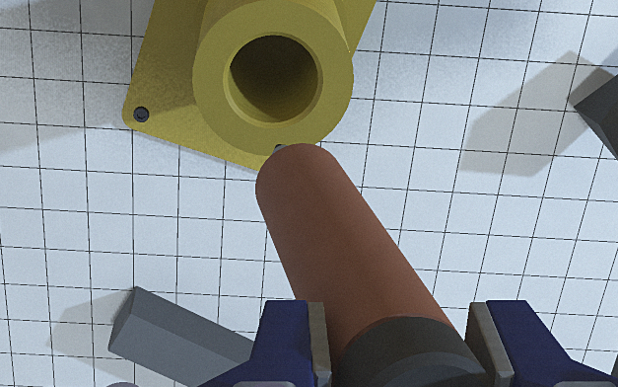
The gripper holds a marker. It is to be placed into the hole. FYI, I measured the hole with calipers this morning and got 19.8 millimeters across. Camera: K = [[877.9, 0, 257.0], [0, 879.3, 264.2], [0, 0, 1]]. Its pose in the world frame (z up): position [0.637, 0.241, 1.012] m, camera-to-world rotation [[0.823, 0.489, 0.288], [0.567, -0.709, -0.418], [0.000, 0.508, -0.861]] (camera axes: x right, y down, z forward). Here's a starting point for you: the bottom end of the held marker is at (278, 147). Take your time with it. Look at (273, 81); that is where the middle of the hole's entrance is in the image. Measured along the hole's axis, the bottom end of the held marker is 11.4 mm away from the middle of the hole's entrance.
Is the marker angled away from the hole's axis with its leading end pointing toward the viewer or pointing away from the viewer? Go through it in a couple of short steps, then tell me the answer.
Leading end at (278, 147)
50 mm back along its center line: (330, 242)
If it were straight, that would be at (285, 268)
The difference has a component of 21.2 px toward the viewer
At about 5.33 px/mm, that's 21.2 / 5.33 = 4.0 mm
Its back end leans asin(4.0 / 50) = 5° that way, so its leading end points away from the viewer
So: Away
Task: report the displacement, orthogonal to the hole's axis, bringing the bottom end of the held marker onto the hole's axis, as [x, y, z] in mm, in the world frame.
[-7.0, 8.1, 0.0]
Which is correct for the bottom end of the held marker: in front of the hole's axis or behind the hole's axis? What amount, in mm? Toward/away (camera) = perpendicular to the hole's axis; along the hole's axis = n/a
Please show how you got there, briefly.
Leading end at (278, 147), hole at (273, 81)
Gap along the axis ≈ 11.4 mm
Pushed straight in, it lands at (277, 127)
Its miss has a component of 46.4 px away from the viewer
Scale that way ≈ 4.33 px/mm
Offset = 46.4 / 4.33 = 10.7 mm
So: Behind, 10.7 mm
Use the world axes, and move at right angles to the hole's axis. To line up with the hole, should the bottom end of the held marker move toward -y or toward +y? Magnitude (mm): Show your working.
Move to the right ≈ -0.5 mm, along [0.79, 0.61, 0.00]
Move away from the viewer ≈ -10.7 mm, along [0.61, -0.79, 0.00]
y: -0.5 × 0.61 + -10.7 × -0.79 = 8.1 mm
So: +y, 8.1 mm
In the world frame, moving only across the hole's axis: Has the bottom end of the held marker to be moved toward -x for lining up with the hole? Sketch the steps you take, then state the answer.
Move to the right ≈ -0.5 mm, along [0.79, 0.61, 0.00]
Move away from the viewer ≈ -10.7 mm, along [0.61, -0.79, 0.00]
x: -0.5 × 0.79 + -10.7 × 0.61 = -6.9 mm
So: Yes
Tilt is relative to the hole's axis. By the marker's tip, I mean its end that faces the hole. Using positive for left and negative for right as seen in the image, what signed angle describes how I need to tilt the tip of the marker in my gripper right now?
-9°
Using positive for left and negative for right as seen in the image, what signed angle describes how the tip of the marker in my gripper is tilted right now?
9°
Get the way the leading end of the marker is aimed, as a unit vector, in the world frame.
[-0.07, -0.15, -0.99]
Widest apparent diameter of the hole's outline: 91 px
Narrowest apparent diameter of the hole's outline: 87 px
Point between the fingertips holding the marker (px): (391, 347)
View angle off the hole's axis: 19°
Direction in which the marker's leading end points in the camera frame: [-0.14, -0.42, 0.89]
